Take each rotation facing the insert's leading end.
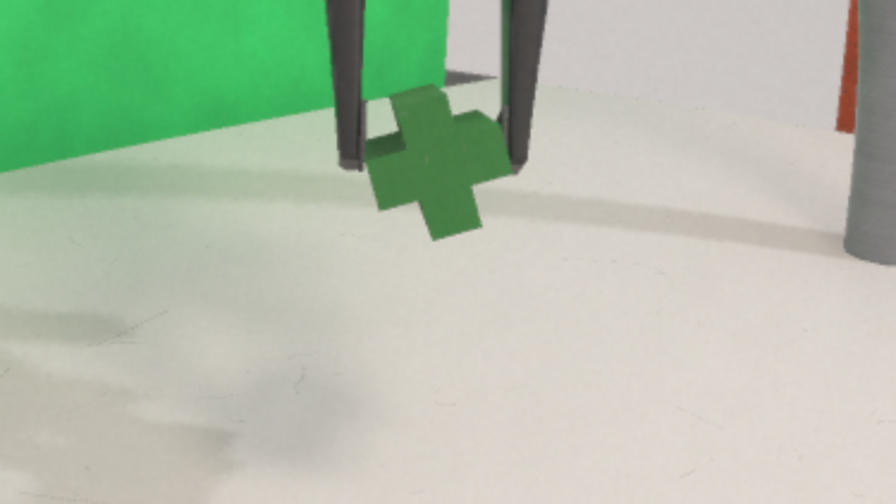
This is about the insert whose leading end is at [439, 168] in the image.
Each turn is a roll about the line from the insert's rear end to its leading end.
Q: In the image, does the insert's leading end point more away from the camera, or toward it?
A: toward

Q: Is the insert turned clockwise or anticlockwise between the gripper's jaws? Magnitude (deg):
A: anticlockwise, 18°
